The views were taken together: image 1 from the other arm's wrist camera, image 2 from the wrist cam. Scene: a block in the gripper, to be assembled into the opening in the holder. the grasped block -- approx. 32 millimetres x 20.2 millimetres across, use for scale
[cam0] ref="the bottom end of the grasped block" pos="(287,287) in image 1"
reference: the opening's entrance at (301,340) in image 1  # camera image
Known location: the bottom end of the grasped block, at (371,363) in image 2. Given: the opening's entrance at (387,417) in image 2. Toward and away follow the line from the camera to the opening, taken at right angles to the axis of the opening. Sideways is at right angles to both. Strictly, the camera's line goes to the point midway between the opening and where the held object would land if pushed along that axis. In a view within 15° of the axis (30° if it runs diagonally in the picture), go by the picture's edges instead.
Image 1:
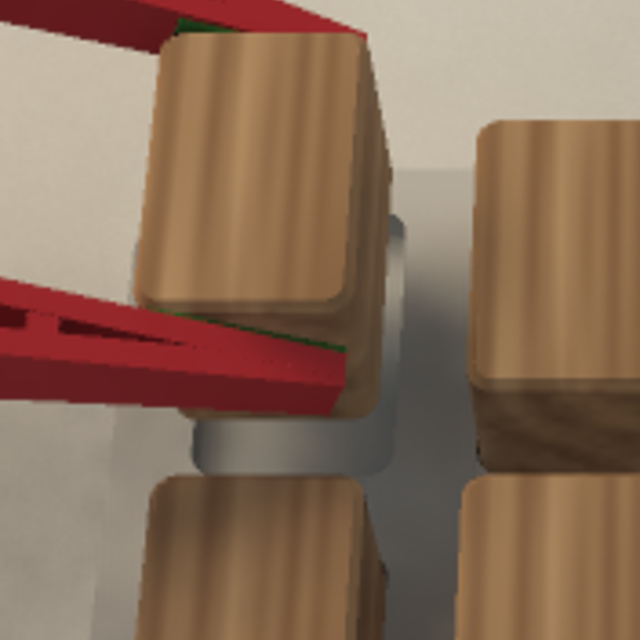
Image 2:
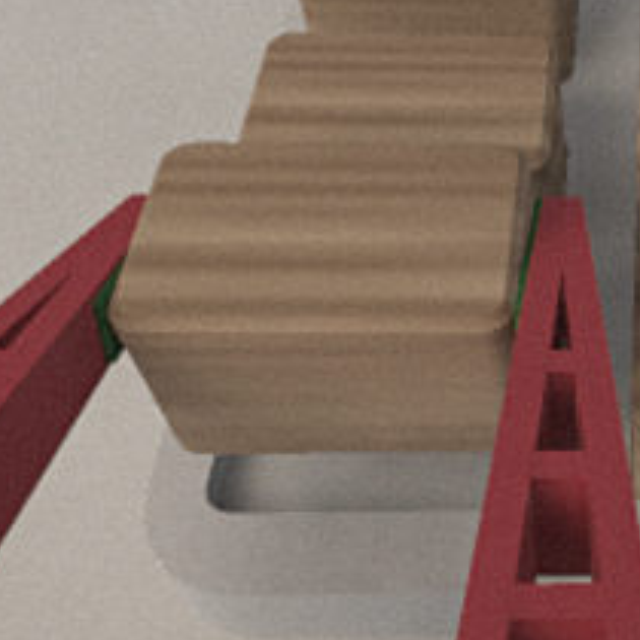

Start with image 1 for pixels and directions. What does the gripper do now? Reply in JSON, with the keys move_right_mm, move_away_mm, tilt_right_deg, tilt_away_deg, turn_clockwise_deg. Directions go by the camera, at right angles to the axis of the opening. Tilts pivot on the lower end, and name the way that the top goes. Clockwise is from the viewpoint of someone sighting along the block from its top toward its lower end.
{"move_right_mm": 0.0, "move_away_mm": 0.0, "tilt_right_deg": 0, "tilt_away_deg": 0, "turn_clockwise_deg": 0}
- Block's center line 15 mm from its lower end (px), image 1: (263,201)
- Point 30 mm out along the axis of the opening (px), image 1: (255,171)
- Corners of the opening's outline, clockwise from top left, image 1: (214,211), (407,211), (392,476), (188,476)
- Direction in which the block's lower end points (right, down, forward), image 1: [-0.01, 0.42, 0.91]
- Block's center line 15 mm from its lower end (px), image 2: (342,270)
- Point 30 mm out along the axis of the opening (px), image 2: (332,234)
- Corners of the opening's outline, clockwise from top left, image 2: (246,332), (554,332), (541,509), (198,513)
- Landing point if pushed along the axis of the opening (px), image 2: (387,417)
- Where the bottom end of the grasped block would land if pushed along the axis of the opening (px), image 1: (301,340)
